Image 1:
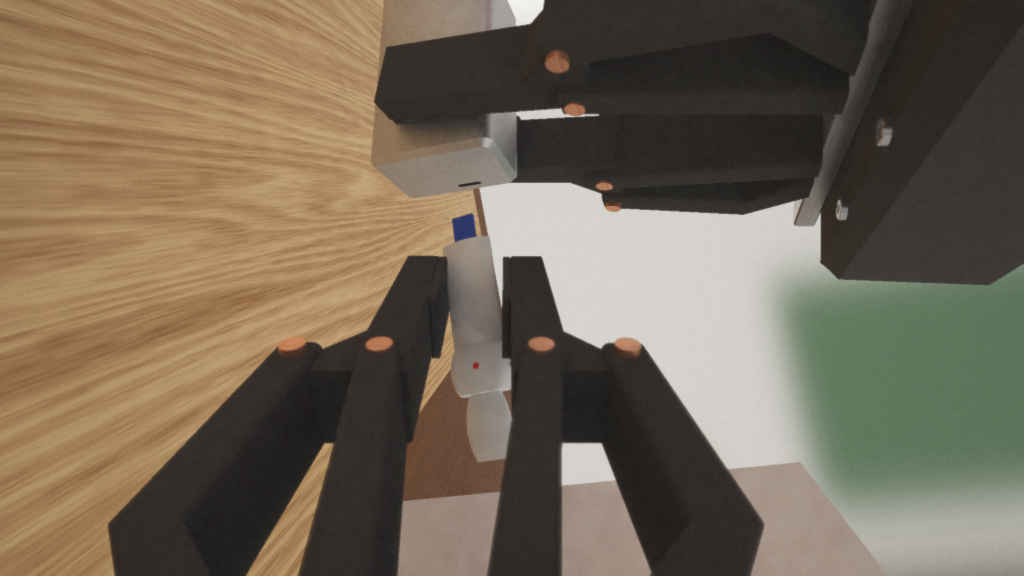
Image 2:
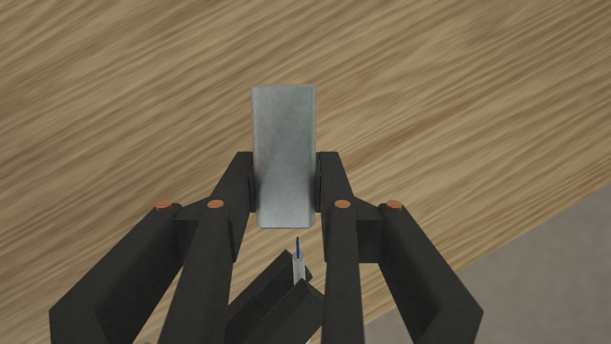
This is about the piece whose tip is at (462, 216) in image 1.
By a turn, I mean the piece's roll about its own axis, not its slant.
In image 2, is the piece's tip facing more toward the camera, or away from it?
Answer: toward
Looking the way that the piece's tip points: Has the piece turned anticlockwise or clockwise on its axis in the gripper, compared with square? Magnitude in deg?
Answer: 21 deg anticlockwise
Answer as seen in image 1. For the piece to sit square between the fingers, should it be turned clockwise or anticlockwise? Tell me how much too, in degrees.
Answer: 21 deg clockwise
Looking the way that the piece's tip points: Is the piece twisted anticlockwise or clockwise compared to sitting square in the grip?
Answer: anticlockwise
